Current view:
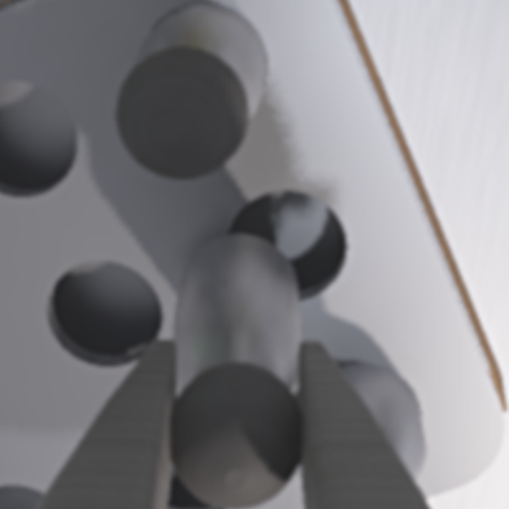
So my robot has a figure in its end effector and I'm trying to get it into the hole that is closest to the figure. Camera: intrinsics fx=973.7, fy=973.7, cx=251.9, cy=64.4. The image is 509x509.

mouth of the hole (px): [287, 247]
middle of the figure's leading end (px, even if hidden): [238, 287]
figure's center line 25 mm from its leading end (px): [237, 365]
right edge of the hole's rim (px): [347, 254]
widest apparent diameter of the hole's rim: 121 px
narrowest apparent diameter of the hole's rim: 111 px
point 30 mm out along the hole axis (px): [281, 334]
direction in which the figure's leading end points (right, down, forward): [-0.01, -0.25, 0.97]
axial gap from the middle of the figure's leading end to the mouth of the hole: 0.8 mm
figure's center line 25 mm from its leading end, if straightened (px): [226, 364]
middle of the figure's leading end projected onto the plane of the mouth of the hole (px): [238, 285]

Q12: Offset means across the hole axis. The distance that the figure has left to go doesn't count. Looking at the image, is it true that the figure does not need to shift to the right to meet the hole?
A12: No

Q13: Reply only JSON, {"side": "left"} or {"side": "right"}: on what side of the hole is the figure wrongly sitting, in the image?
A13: {"side": "left"}

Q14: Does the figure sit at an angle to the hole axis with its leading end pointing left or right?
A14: left

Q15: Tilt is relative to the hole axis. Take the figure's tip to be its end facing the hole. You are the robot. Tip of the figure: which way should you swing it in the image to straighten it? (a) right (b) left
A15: a

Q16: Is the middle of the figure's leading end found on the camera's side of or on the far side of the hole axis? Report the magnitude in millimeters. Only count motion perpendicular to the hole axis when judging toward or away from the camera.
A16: 8.4 mm to the far side

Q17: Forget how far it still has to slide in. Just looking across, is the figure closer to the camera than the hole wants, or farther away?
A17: farther away
